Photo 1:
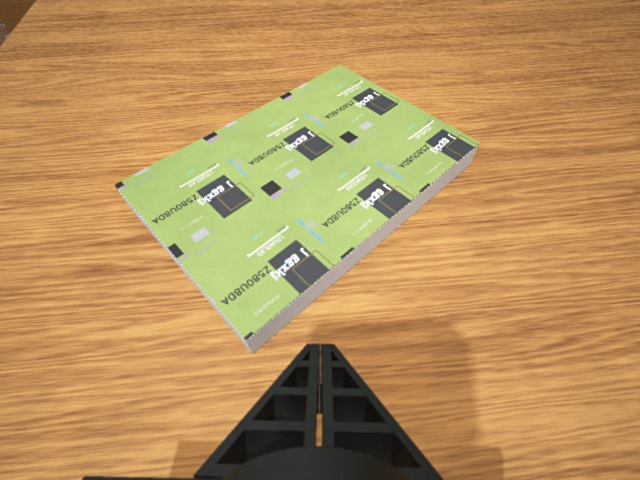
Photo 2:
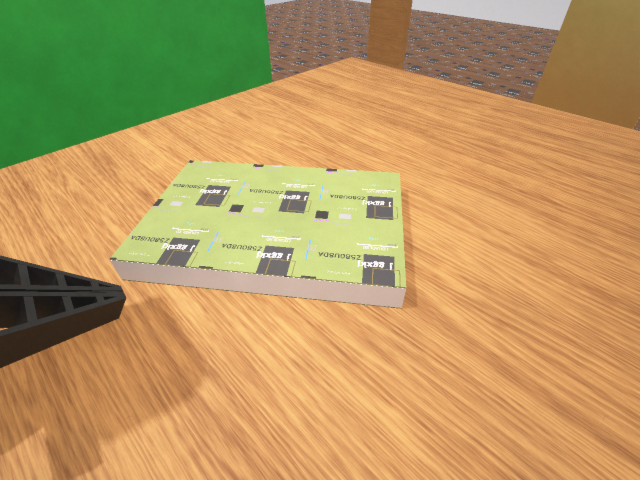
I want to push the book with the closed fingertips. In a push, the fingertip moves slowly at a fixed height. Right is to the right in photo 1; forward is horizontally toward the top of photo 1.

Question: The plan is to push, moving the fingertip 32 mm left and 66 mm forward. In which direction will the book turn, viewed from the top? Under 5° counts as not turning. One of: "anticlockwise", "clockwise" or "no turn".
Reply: clockwise

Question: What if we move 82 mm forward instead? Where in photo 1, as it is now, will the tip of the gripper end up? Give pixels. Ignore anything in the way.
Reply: (320, 209)
